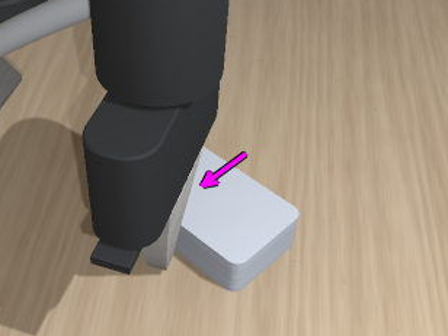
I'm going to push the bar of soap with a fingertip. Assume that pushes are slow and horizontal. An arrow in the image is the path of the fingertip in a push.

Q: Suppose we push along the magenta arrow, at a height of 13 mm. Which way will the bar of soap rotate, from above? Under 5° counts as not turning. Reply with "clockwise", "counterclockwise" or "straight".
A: counterclockwise
